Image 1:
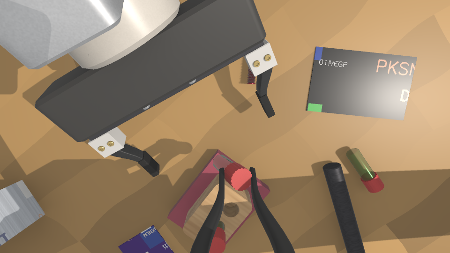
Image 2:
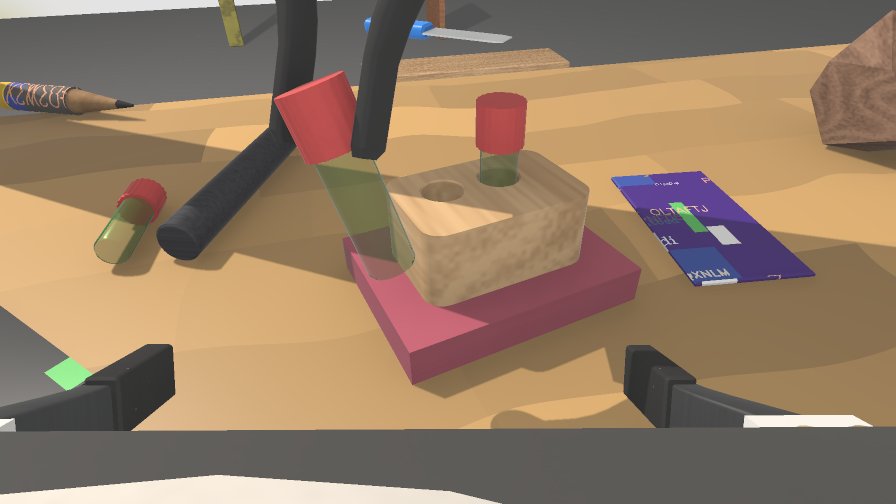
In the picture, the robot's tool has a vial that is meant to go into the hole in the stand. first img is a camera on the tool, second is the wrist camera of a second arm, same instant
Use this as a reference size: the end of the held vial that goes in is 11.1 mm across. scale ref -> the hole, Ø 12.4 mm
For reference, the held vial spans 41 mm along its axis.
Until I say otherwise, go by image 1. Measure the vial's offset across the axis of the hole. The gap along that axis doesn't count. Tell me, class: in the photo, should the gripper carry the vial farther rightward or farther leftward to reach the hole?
It should carry it farther rightward.
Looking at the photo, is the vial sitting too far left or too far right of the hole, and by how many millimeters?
Too far left, 8.7 mm
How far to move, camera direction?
40.4 mm away from the camera.
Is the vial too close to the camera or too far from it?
Too close
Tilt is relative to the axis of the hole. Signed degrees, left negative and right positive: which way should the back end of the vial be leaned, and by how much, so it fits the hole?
-20°
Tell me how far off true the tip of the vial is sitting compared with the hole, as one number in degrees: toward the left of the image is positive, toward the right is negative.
20°
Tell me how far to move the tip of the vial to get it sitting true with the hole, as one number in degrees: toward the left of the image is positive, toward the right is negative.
-20°
